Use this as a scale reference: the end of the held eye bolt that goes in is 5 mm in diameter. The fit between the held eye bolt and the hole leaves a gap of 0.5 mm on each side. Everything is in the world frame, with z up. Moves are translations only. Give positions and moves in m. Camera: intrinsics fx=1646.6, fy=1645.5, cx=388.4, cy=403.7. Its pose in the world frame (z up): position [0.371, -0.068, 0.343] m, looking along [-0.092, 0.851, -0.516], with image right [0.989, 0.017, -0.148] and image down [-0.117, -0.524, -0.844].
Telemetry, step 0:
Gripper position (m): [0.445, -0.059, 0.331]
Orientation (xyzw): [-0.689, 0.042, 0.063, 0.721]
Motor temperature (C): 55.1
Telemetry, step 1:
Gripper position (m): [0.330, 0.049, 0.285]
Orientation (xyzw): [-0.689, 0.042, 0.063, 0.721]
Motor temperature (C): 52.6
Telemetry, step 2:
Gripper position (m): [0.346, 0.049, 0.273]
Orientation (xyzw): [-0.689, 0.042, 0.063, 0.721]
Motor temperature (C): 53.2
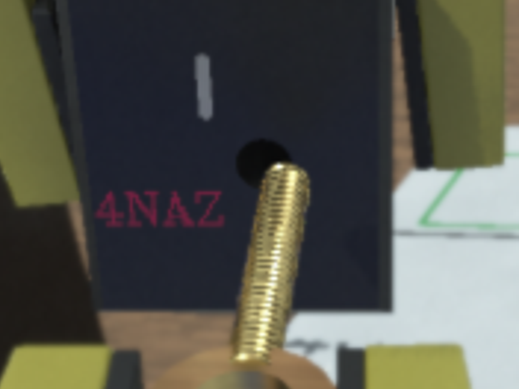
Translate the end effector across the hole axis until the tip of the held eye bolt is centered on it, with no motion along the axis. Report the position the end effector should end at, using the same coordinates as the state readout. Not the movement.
[0.343, 0.049, 0.271]
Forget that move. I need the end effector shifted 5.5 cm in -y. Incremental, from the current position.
[0.000, -0.055, 0.000]
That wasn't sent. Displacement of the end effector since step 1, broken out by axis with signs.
[0.016, 0.000, -0.012]
